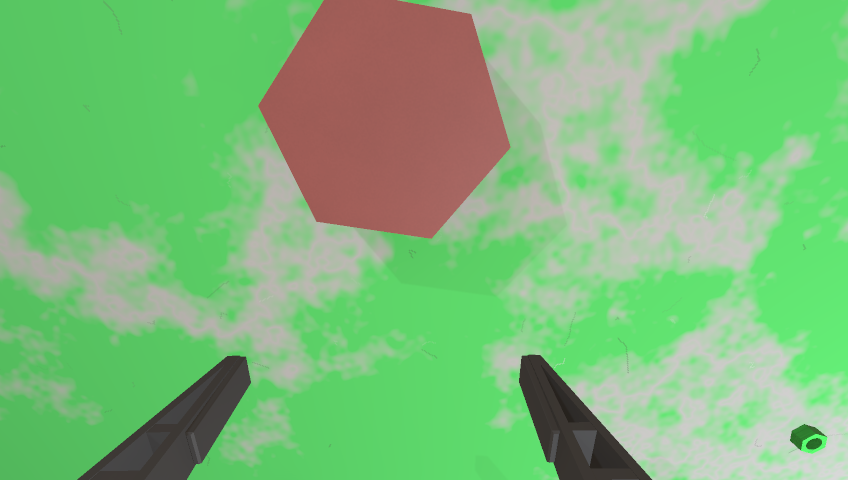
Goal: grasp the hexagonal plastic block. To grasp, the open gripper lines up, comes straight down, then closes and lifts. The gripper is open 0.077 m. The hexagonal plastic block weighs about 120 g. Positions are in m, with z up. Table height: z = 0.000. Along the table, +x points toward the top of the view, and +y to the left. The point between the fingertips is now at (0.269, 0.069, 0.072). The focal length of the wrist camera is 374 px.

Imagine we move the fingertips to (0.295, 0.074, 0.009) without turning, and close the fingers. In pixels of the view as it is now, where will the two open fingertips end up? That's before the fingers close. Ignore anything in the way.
(292, 217) and (475, 216)

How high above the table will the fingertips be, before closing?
0.009 m

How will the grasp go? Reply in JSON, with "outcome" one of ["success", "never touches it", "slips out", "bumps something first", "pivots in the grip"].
{"outcome": "slips out"}

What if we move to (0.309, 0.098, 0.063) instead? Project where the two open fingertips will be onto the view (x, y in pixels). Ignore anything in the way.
(129, 224) and (415, 224)

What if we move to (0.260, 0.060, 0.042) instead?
(311, 333) and (519, 333)

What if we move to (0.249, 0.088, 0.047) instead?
(236, 366) and (446, 366)

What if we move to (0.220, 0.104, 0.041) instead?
(213, 417) and (402, 417)

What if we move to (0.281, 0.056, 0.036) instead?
(322, 274) and (534, 273)

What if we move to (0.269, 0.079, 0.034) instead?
(265, 301) and (467, 301)

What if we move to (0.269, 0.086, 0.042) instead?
(237, 313) and (451, 312)
